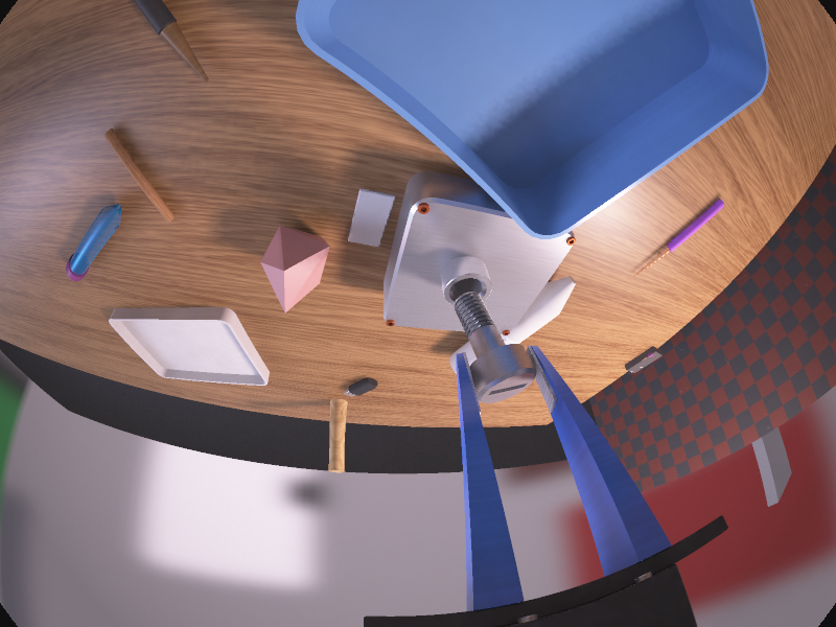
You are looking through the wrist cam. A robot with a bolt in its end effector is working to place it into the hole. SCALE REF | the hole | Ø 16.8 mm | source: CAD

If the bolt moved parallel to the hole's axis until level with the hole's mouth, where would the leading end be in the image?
(465, 296)
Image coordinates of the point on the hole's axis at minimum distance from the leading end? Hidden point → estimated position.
(469, 296)
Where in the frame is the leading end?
(466, 301)
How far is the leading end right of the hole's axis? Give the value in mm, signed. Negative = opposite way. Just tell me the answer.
-2
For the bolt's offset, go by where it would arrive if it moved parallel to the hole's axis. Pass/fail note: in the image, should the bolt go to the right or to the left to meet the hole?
To the right
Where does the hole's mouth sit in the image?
(468, 291)
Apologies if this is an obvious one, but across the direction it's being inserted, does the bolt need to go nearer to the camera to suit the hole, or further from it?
nearer
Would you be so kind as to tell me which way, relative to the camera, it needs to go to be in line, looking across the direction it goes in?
Toward the camera
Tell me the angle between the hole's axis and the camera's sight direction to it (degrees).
49
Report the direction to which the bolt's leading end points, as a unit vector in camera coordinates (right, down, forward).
[-0.27, -0.75, 0.60]
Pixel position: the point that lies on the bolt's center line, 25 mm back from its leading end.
(484, 337)
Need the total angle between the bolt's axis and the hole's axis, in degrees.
12
